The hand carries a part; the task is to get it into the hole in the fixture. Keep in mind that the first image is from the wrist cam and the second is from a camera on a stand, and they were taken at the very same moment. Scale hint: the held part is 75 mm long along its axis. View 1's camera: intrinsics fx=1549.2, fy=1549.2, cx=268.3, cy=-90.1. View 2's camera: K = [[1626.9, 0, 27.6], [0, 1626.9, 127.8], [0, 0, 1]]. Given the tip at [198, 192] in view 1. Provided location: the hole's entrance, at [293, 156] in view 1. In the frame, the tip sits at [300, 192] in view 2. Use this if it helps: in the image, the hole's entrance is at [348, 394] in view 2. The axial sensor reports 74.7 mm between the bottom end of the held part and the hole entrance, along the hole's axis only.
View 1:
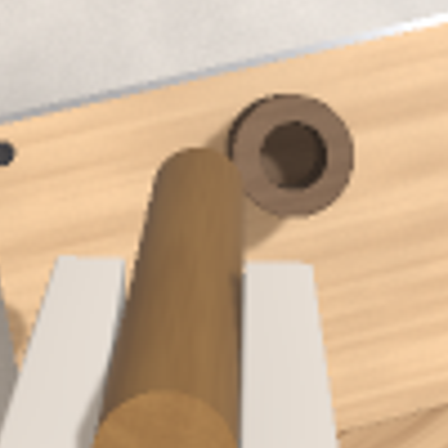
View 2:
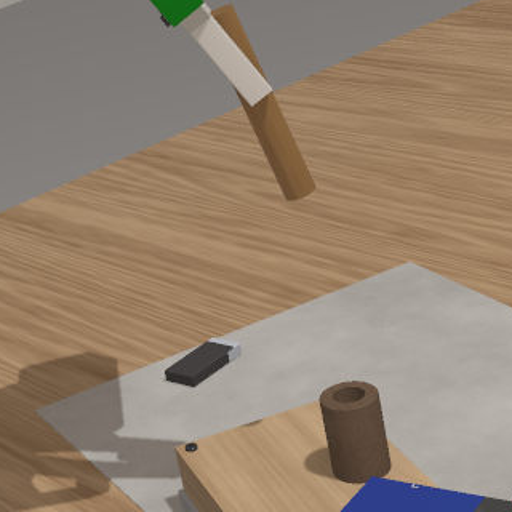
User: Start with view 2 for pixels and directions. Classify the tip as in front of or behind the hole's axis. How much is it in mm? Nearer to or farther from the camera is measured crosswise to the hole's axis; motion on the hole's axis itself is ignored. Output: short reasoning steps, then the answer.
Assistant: Tip at [300, 192], hole at [348, 394]
Gap along the axis ≈ 74.7 mm
Pushed straight in, it lands at [334, 373]
Its miss has a component of 23.0 px away from the viewer
Scale that way ≈ 1.25 px/mm
Offset = 23.0 / 1.25 = 18.4 mm
Final answer: Behind, 18.4 mm

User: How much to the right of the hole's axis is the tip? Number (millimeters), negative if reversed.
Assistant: -3.9
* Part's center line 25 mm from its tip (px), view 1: [190, 256]
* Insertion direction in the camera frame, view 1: [-0.07, 0.12, 0.99]
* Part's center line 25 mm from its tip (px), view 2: [273, 133]
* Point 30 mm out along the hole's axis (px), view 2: [335, 321]
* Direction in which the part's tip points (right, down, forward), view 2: [0.44, 0.87, 0.21]
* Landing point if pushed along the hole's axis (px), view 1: [188, 166]
